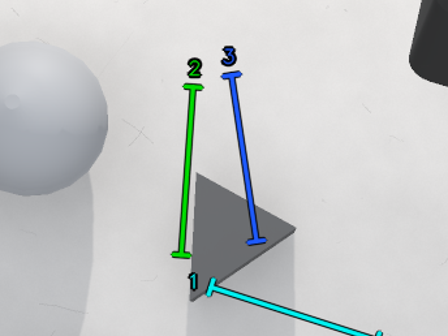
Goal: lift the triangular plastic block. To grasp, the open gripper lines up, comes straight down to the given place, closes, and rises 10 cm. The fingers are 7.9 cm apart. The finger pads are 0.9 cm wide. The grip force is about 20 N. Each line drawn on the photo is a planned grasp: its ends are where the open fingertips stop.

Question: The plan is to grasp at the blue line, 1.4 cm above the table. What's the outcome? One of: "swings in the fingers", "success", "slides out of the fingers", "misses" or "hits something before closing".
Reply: hits something before closing
